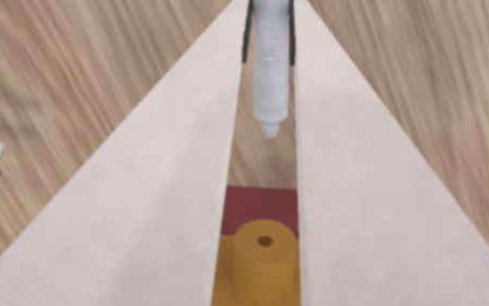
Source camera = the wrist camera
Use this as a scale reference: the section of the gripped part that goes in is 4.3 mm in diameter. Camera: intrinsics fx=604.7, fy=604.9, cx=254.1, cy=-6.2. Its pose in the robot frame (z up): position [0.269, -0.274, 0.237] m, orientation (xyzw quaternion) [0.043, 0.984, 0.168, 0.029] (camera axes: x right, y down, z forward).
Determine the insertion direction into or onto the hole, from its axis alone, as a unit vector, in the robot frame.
[0.13, 0.99, 0.00]
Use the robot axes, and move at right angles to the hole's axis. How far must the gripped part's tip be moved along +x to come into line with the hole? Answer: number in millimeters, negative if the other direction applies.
0.0
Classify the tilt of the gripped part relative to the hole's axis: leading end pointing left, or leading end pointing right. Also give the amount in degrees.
Right, 2.6 degrees
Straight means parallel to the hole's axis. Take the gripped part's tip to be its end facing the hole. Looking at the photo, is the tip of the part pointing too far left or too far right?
It's pointing too far right.
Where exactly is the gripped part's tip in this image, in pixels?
(270, 135)
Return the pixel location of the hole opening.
(265, 240)
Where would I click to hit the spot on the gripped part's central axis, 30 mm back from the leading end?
(270, 32)
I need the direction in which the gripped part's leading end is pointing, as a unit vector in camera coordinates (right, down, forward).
[0.01, 0.95, 0.33]
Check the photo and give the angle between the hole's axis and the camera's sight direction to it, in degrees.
48.4 degrees
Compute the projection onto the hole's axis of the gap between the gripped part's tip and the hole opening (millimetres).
35.1 mm
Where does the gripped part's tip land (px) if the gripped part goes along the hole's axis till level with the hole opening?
(265, 240)
